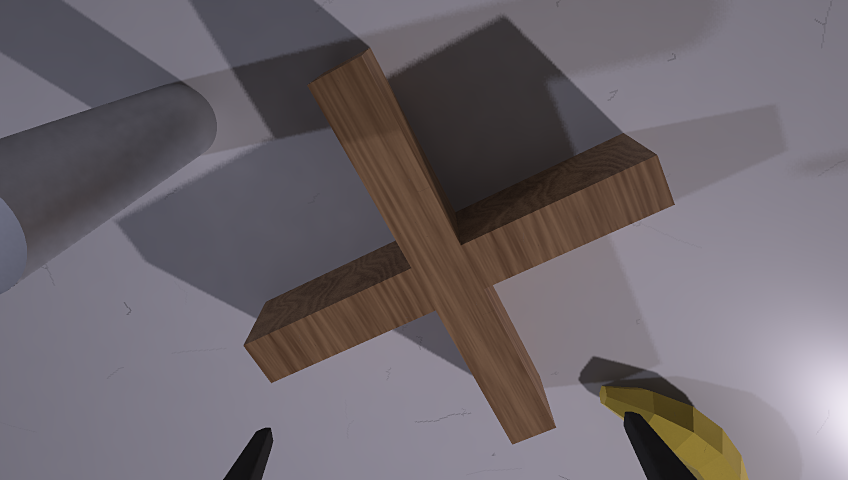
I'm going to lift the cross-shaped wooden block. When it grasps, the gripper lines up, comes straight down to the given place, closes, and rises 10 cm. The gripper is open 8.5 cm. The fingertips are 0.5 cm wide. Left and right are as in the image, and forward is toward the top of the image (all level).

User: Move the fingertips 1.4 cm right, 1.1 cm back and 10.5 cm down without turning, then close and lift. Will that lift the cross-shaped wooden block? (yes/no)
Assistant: no

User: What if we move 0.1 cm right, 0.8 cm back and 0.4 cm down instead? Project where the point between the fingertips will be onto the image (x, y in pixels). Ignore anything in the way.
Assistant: (448, 439)

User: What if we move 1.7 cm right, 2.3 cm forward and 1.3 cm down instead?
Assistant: (514, 313)

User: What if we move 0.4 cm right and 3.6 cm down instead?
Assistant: (454, 344)

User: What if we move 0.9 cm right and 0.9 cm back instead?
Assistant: (484, 455)

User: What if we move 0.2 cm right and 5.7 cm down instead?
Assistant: (446, 308)

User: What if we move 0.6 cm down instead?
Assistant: (446, 409)
